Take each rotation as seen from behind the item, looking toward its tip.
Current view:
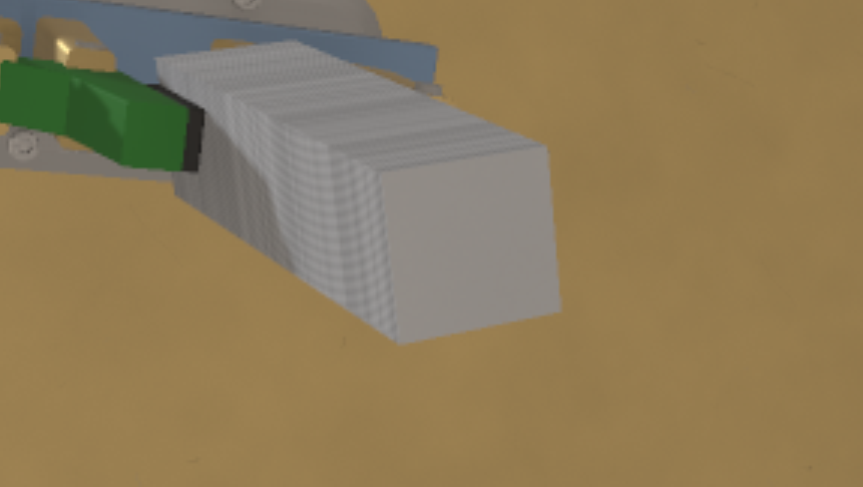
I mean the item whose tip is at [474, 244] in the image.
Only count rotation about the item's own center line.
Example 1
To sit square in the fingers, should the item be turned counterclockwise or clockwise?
counterclockwise
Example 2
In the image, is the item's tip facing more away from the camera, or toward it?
toward
